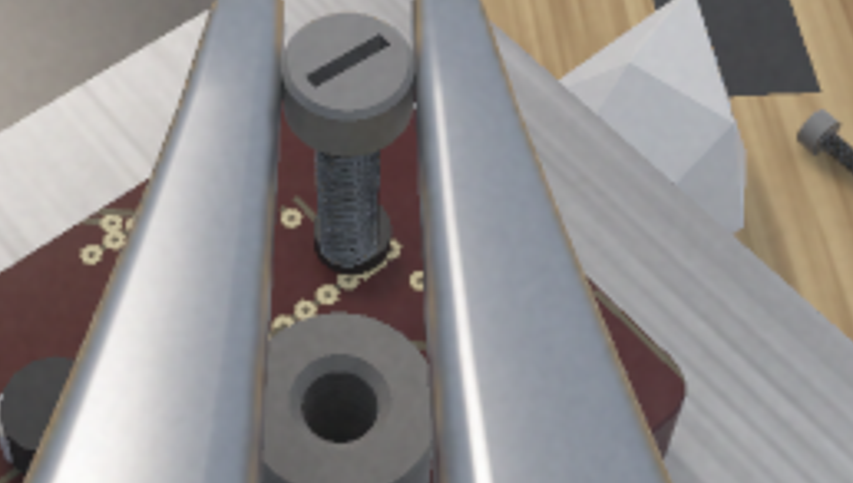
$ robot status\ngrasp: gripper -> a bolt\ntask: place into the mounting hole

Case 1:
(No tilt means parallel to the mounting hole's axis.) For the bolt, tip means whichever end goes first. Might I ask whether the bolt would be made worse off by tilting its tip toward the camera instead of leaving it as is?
No
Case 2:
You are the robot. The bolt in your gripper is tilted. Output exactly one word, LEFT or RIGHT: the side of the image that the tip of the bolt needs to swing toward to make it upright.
LEFT
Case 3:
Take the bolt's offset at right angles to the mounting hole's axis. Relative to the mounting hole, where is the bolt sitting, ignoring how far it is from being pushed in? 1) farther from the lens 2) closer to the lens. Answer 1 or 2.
1
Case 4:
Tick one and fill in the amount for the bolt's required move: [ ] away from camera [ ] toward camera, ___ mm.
Toward camera, 0.6 mm
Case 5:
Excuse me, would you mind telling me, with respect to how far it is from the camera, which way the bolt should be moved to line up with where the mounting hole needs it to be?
Nearer the camera
